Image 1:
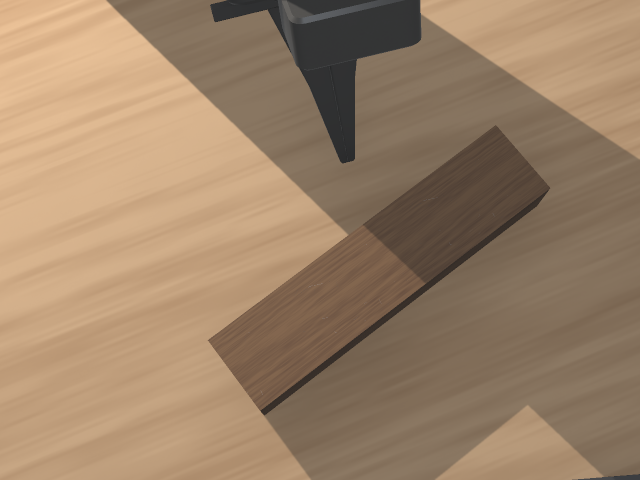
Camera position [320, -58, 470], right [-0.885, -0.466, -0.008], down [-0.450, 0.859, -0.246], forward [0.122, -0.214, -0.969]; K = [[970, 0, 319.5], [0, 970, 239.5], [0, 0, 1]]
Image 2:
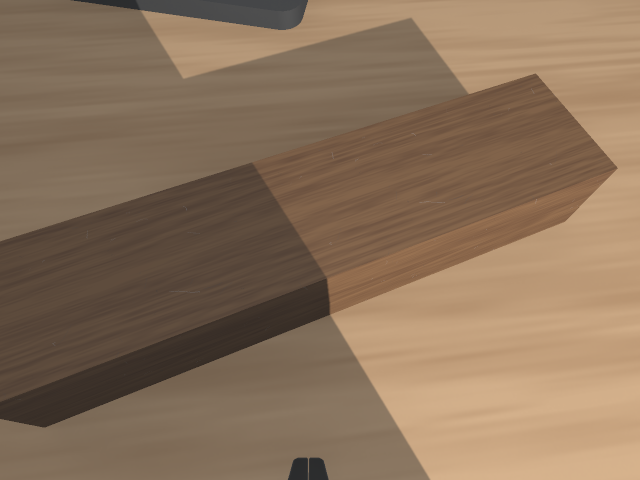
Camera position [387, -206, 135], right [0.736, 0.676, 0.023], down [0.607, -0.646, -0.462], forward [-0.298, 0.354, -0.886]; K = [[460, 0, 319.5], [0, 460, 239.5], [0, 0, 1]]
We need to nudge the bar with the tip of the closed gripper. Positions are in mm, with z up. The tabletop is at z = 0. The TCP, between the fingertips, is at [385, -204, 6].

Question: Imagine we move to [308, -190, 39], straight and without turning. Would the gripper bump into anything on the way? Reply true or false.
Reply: true

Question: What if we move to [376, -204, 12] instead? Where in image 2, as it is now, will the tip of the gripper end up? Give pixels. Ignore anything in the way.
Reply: [280, 439]
